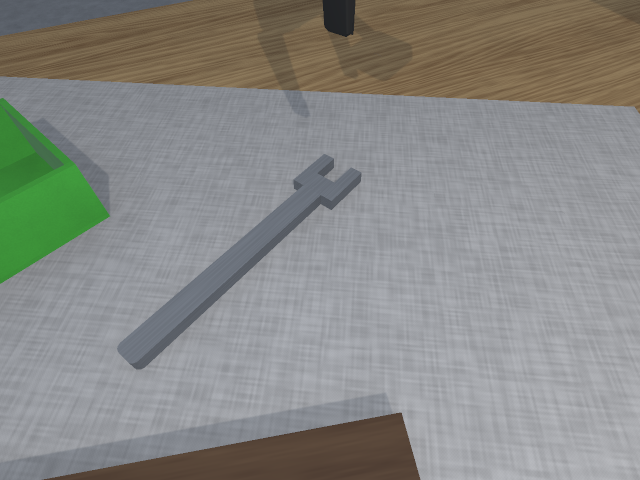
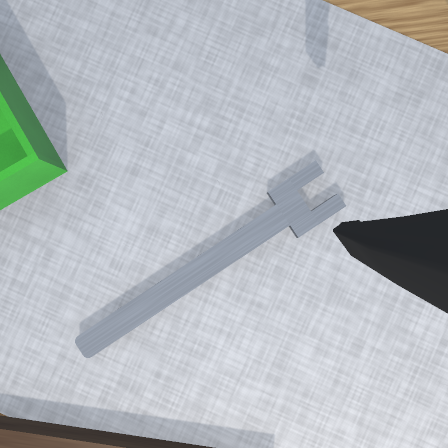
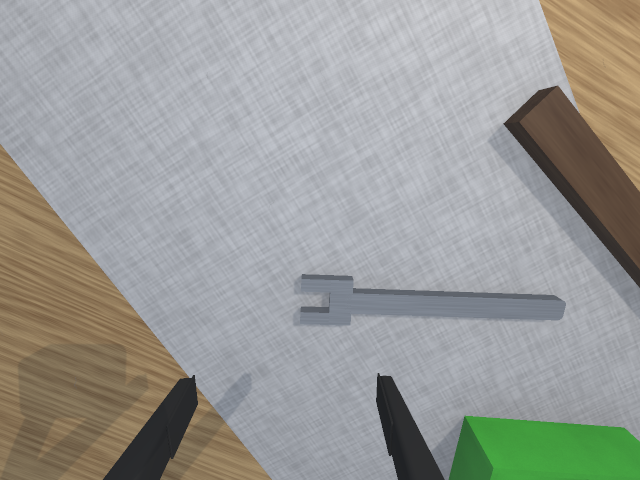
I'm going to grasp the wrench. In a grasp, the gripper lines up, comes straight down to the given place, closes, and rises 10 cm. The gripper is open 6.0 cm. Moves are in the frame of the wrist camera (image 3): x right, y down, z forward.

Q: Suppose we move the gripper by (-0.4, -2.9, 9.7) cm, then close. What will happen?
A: A finger hits the wrench on the way in.

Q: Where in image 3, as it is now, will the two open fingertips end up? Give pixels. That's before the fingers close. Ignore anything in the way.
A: (246, 274) and (344, 273)

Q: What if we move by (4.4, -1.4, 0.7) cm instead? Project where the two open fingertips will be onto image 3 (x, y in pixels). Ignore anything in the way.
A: (328, 341) and (497, 339)

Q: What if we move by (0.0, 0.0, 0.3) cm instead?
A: (199, 386) and (375, 384)
